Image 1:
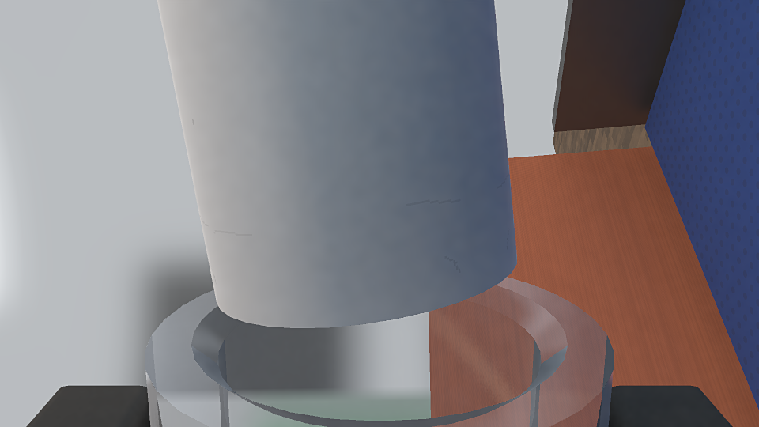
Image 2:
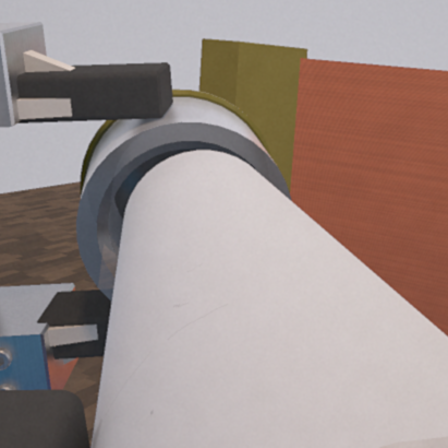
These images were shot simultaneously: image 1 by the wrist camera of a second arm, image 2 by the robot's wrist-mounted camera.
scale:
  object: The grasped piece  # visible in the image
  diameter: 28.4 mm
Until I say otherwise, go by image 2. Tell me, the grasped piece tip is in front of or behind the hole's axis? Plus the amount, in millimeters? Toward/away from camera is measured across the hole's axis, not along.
In front, 0.9 mm
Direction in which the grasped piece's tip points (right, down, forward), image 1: [0.13, 0.98, 0.17]
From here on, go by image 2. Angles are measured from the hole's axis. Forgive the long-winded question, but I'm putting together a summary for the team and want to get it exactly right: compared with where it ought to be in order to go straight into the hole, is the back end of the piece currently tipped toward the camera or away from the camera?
Toward
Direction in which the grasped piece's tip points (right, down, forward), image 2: [-0.26, -0.11, 0.96]
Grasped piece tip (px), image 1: x=367, y=268
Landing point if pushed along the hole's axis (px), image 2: x=201, y=219
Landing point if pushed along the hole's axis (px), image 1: x=367, y=310
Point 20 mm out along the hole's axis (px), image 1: x=379, y=102
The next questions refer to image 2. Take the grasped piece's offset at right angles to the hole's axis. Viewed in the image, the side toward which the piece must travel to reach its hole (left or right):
Left
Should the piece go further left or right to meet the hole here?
left
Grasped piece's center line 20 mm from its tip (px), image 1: x=337, y=56
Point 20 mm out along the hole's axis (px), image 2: x=197, y=267
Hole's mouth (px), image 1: x=379, y=319
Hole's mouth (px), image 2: x=189, y=226
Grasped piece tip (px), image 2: x=203, y=226
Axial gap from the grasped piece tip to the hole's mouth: 4.3 mm
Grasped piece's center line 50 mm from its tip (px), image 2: x=236, y=314
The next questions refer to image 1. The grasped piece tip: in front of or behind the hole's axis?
Behind
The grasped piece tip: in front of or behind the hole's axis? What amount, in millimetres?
Behind, 2.4 mm
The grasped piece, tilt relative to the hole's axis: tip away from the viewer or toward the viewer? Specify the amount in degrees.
0 degrees
